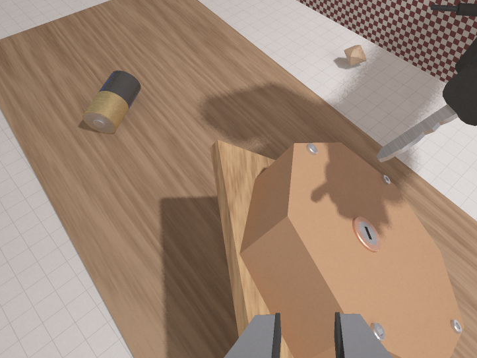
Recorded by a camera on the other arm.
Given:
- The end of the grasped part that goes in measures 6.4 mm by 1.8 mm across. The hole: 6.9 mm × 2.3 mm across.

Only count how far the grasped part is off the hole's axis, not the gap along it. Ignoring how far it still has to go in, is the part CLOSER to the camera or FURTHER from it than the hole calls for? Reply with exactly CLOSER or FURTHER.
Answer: CLOSER
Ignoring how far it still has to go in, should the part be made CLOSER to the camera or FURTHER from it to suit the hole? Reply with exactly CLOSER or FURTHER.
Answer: FURTHER
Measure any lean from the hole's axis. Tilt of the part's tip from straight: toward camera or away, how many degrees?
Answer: Toward, 14°
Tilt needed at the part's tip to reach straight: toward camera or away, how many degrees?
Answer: Away, 14°
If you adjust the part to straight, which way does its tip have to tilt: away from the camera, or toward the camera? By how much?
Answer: Away from the camera, 14 degrees
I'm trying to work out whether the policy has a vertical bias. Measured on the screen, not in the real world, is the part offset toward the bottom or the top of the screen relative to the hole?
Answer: Top
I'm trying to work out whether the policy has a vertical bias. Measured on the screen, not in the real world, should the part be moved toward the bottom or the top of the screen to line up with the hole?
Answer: Bottom
